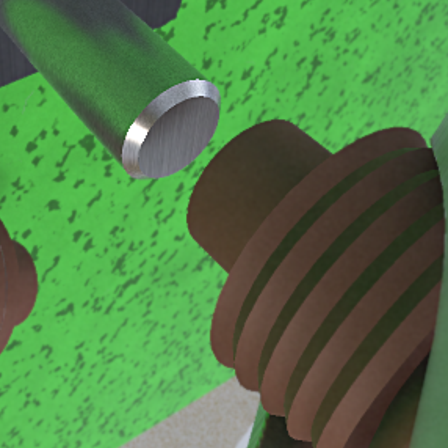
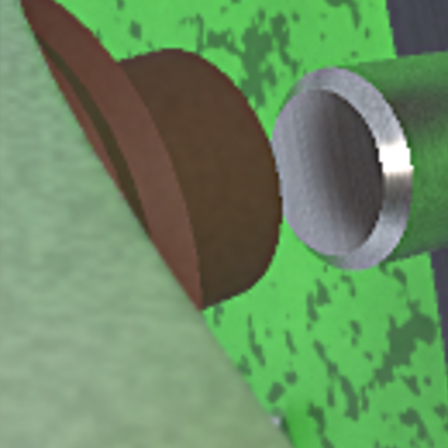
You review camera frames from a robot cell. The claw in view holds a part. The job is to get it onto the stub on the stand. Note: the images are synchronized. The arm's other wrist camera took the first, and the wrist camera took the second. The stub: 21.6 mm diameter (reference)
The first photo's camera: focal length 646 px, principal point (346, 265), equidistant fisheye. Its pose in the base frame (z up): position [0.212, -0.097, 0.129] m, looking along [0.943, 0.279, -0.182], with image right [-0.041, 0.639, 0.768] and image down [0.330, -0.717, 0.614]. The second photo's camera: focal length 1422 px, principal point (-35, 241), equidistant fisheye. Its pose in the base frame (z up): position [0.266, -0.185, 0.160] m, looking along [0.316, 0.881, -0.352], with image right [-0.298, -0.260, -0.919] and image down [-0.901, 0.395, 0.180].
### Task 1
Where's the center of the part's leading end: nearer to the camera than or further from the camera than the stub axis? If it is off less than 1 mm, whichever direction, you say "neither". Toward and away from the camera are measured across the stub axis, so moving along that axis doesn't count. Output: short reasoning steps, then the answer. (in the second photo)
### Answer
The second photo: leading end at (193, 174), stub at (324, 172)
The first photo: leading end at (246, 184), stub at (179, 138)
Let g be the gap along the axis, d the offset away from the second photo's camera, and s the offset downward in the second photo
s ≈ -2.5 mm
In the second photo it looks 13.1 mm out along the axis: 0.75 g + 0.67 d + 0.01 s = 13.1
In the first photo it looks -2.6 mm across the axis (down is positive): -0.84 d - 0.54 s = -2.6
Solving: g = 13.3 mm, d = 4.7 mm
Answer: Further
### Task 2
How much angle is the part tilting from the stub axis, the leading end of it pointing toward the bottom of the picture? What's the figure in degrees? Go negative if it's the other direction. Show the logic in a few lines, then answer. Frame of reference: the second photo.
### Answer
Leading end at (193, 174)
10 mm back along its center line: (116, 200)
If it were straight, that would be at (112, 189)
The difference has a component of 11.6 px toward the bottom of the picture
At about 10.26 px/mm, that's 11.6 / 10.26 = 1.1 mm
Its rear end leans asin(1.1 / 10) = 6° that way, so its leading end points toward the top of the picture
Answer: -6
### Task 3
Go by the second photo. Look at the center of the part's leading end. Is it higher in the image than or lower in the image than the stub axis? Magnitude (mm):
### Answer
2.5 mm higher
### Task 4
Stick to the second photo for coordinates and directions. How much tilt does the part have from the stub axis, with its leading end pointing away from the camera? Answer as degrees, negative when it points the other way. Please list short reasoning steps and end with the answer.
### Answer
If it were straight, the part would be seen about 53° from end-on
It's seen about 52° from end-on
Its rear end leans 53 - 52 = 1° nearer to the camera, so its leading end points further from the camera
Answer: 1
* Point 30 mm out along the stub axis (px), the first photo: (295, 253)
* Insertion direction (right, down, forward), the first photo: [-0.70, -0.67, 0.25]
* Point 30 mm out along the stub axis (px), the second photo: (86, 221)
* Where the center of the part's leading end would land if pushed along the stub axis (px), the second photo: (291, 155)
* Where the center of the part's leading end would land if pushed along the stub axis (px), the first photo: (199, 137)
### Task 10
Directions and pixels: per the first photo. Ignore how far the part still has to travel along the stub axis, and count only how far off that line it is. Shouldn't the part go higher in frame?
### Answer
No
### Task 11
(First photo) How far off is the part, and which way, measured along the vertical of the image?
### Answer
2.5 mm toward the top
